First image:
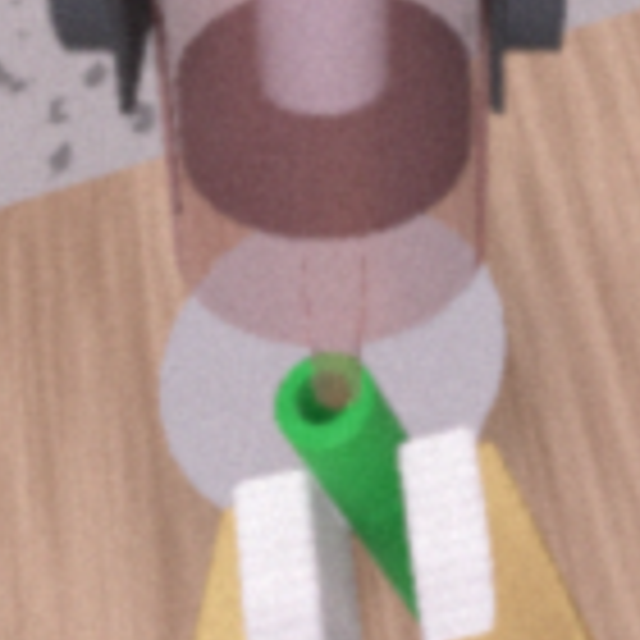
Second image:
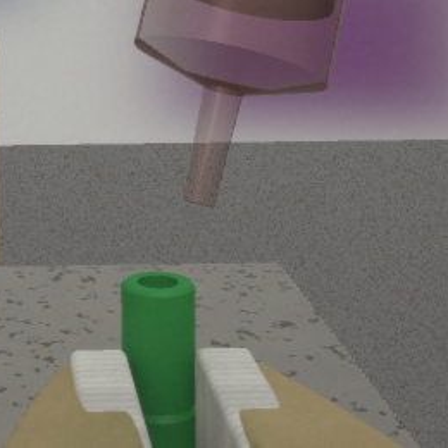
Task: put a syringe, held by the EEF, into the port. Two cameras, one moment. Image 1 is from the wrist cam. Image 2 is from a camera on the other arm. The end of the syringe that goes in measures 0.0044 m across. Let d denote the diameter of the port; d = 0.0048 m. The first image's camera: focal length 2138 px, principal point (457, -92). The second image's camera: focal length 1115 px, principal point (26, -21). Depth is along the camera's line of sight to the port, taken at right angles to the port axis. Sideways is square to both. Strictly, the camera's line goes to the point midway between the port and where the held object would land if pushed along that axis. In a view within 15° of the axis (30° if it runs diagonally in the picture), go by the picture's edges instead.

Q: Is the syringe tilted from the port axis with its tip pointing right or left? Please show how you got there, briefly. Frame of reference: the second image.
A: Tip at (197, 203)
20 mm back along its center line: (236, 30)
If it were straight, that would be at (196, 22)
The difference has a component of 42.1 px right
At about 9.06 px/mm, that's 42.1 / 9.06 = 4.6 mm
Its tail end leans asin(4.6 / 20) = 13° that way, so its tip points left
Answer: Left

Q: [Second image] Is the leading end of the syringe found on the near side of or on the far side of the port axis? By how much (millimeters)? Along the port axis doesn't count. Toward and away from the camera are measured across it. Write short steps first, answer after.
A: The second image: tip at (197, 203), port at (157, 281)
The first image: tip at (338, 390), port at (322, 397)
Let g be the gap along the axis, d the offset away from the second image's camera, and s the offset to the right in the second image
s ≈ 4.5 mm
In the second image it looks 8.4 mm out along the axis: 0.95 g + 0.3 d - 0.01 s = 8.4
In the first image it looks -0.2 mm out along the axis: 0.52 g + 0.73 d - 0.45 s = -0.2
Solving: g = 10.5 mm, d = -4.9 mm
Answer: Near side, 4.9 mm

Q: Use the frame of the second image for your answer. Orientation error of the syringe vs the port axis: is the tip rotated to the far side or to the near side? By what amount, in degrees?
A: Near side, 17°

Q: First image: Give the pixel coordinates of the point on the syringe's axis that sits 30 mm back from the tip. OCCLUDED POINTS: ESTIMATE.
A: (324, 77)

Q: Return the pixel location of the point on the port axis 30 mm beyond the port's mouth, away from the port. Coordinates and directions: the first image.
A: (198, 210)

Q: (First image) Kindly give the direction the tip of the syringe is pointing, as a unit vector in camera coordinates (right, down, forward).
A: [0.00, 0.83, 0.56]

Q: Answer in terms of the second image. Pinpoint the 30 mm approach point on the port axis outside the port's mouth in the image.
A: (155, 23)

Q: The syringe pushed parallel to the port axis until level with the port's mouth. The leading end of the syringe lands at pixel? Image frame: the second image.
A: (198, 296)

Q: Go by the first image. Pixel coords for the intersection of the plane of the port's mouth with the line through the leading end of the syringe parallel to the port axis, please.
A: (375, 448)

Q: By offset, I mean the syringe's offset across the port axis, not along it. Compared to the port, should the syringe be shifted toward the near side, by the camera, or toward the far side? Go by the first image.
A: Toward the far side, 6.6 mm.

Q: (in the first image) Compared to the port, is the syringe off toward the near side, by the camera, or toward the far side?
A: Toward the near side, 6.6 mm.

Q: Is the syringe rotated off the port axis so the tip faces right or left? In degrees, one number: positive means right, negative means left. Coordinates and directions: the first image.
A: -20

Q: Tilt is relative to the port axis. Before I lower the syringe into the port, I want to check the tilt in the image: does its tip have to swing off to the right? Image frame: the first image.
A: Yes

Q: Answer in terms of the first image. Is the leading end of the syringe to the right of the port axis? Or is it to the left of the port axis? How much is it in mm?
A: Right, 1.3 mm
